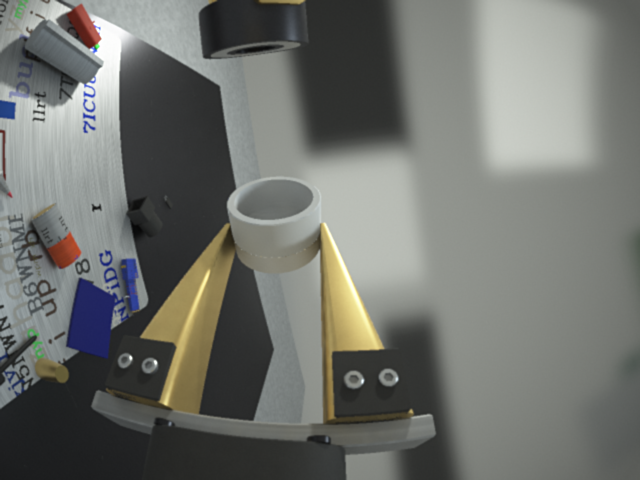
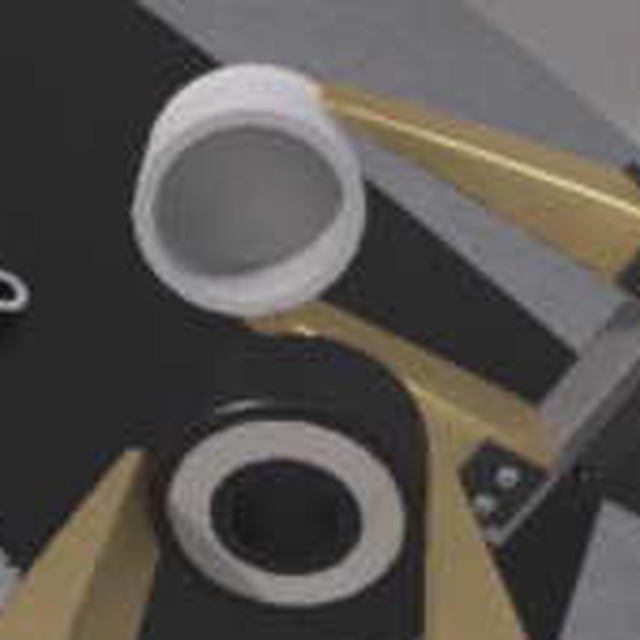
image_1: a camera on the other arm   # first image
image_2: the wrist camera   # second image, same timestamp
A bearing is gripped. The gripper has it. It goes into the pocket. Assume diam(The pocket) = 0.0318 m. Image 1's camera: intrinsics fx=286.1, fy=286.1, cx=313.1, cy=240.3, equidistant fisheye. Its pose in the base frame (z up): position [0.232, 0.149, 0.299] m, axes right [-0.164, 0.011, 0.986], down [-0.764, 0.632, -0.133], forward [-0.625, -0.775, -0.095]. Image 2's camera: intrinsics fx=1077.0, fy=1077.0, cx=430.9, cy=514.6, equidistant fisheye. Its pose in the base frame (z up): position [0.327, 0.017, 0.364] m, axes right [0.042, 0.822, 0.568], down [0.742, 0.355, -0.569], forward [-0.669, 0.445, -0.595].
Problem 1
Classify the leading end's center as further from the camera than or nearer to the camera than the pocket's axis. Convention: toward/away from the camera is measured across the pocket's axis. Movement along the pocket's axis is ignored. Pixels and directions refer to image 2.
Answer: Further
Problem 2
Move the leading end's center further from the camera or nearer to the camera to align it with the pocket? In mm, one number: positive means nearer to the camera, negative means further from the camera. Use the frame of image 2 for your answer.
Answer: 5.1
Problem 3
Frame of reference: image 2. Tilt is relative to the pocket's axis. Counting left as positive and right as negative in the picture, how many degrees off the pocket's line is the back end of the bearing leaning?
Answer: 8°
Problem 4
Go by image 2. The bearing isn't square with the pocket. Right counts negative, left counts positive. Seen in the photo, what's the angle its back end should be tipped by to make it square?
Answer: -8°
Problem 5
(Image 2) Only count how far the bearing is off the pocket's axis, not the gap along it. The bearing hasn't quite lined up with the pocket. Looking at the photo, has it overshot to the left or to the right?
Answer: It has overshot to the right.
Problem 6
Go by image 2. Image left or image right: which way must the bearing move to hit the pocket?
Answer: Image left
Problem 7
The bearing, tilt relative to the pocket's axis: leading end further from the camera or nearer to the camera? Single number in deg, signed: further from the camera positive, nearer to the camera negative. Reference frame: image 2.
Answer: 0
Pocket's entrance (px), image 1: [273, 197]
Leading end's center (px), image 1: [255, 49]
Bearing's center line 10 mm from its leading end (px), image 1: [252, 19]
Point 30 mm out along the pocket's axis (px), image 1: [267, 124]
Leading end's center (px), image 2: [298, 445]
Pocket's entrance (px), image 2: [249, 215]
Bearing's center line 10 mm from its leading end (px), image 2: [289, 496]
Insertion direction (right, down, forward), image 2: [-0.14, -0.64, 0.76]
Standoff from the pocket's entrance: 57.1 mm
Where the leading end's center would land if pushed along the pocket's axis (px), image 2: [287, 242]
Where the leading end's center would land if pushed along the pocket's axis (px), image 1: [268, 207]
